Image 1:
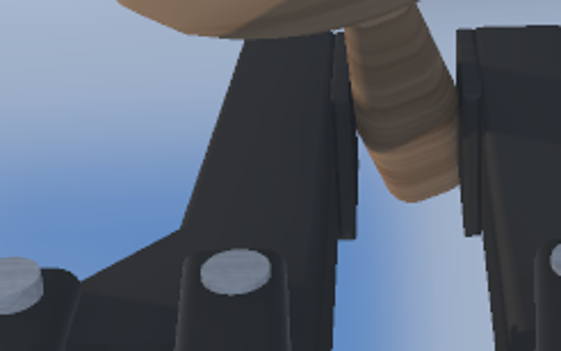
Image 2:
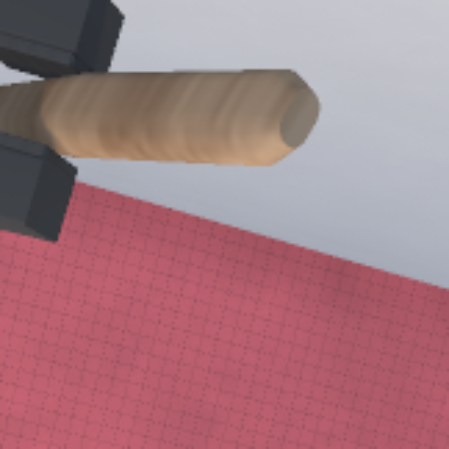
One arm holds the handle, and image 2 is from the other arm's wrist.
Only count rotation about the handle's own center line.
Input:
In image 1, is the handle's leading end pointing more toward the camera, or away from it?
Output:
away
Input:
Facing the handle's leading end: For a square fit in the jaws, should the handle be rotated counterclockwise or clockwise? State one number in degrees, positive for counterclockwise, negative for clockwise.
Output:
18
